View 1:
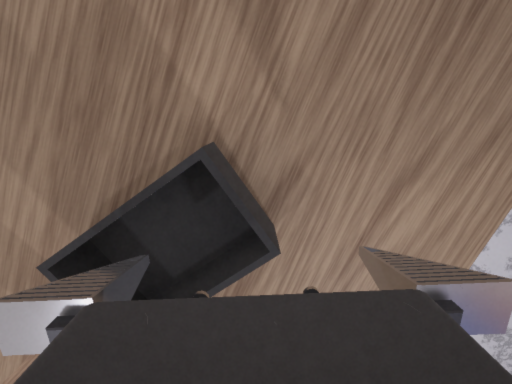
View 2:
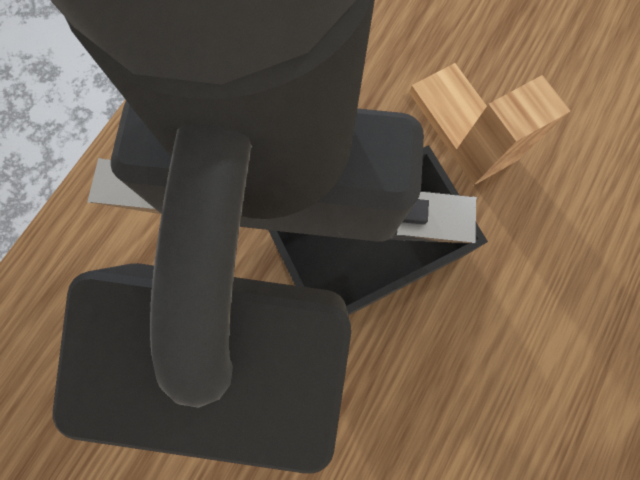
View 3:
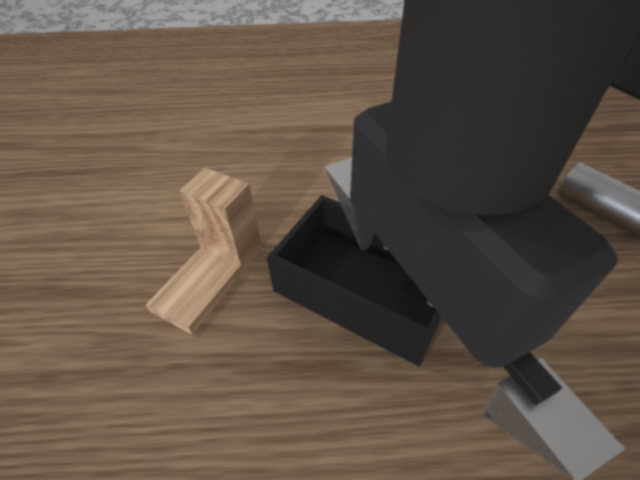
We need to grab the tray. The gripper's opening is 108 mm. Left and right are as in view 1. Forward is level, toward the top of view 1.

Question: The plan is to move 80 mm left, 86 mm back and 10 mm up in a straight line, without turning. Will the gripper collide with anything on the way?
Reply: Yes
